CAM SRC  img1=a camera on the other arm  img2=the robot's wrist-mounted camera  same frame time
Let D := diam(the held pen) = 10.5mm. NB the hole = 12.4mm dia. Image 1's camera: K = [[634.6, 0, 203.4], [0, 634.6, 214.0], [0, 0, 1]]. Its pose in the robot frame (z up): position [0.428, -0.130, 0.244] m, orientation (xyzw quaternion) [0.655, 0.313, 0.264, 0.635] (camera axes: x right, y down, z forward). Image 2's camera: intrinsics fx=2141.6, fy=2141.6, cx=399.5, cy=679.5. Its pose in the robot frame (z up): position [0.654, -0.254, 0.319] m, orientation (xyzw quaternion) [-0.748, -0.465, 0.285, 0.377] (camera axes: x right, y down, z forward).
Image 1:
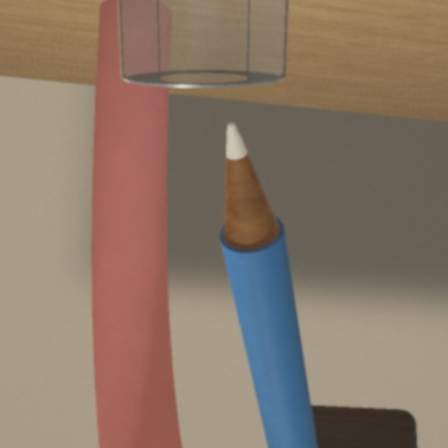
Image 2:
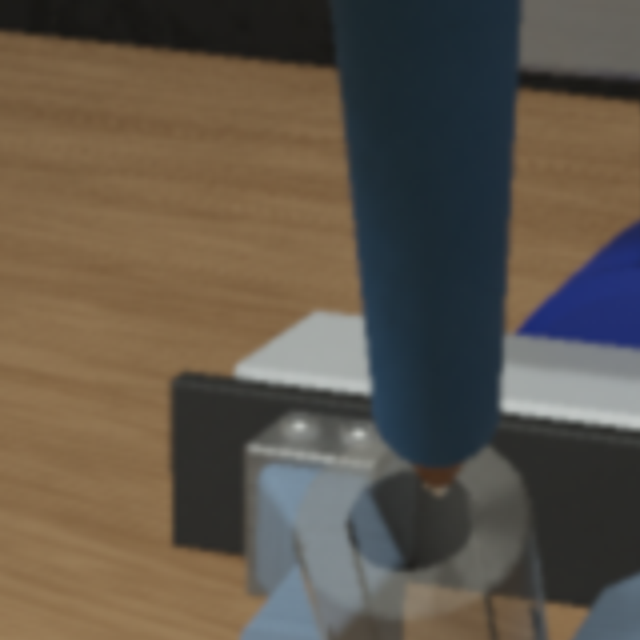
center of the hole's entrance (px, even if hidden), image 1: (203, 77)
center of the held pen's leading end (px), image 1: (231, 124)
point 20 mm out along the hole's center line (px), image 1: (204, 215)
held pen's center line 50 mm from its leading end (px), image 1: (275, 355)
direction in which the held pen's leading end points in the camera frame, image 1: [-0.19, -0.79, -0.58]
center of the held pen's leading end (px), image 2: (438, 490)
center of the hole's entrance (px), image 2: (411, 519)
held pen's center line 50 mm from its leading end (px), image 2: (432, 239)
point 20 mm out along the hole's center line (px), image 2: (382, 374)
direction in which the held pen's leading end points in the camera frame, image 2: [0.03, 0.26, 0.97]
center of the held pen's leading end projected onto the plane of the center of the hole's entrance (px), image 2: (447, 536)
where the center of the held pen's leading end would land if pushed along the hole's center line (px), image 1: (231, 76)
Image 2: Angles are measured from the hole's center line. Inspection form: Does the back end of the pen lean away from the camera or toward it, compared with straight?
The back end leans 21° toward the camera.
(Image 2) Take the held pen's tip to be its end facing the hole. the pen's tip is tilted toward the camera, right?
no
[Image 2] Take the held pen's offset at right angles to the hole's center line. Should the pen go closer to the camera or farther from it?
Farther
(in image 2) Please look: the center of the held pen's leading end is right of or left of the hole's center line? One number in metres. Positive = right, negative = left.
0.0030
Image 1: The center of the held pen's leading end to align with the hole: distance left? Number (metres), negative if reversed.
0.0039
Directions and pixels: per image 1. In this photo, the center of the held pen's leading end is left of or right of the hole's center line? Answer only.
right
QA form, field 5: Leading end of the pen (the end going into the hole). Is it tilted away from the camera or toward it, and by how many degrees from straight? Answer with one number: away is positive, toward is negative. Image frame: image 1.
-18°
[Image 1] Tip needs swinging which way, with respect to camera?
Away from the camera.
